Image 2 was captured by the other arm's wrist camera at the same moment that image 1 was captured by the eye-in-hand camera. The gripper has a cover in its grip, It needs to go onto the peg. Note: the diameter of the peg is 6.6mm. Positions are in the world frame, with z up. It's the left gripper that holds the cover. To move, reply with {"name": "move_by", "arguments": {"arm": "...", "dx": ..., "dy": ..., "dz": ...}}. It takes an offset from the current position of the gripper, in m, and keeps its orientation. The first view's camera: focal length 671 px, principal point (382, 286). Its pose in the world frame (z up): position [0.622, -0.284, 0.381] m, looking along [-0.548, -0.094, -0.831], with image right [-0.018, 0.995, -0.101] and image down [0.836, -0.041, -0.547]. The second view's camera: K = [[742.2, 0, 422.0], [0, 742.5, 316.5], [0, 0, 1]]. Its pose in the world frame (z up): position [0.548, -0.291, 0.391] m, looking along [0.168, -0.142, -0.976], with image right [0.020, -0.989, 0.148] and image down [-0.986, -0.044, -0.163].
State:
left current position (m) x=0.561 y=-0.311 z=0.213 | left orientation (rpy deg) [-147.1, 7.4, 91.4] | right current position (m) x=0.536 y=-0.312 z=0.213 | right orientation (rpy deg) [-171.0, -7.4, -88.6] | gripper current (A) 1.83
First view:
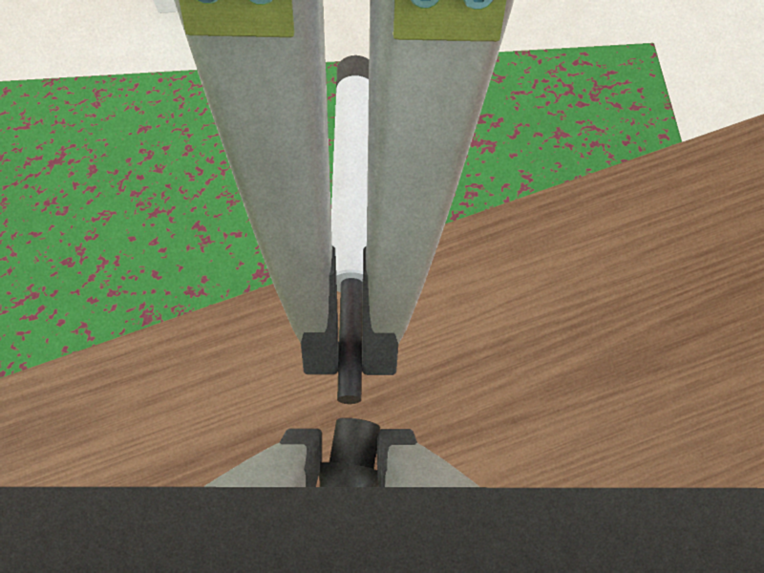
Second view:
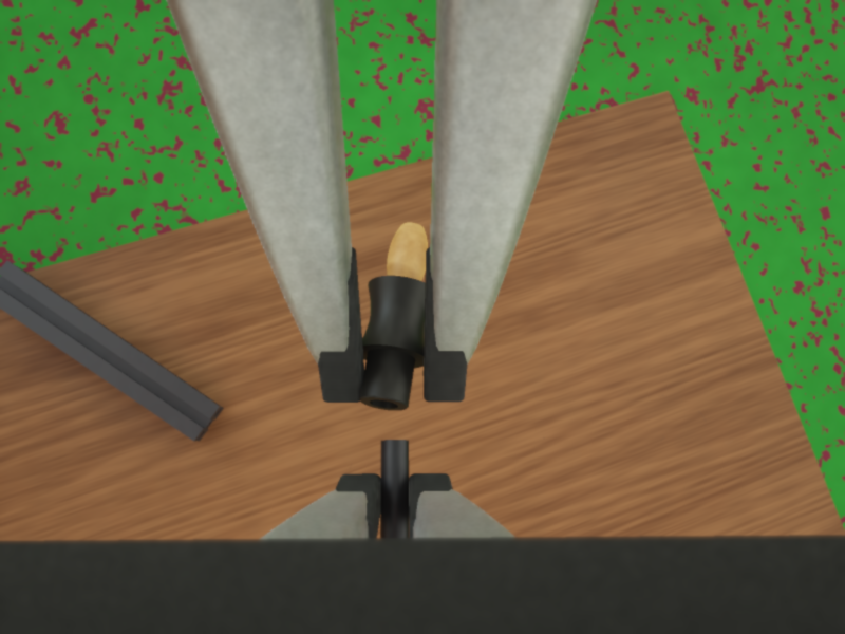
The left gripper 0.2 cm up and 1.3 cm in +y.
{"name": "move_by", "arguments": {"arm": "left", "dx": 0.000, "dy": 0.013, "dz": 0.002}}
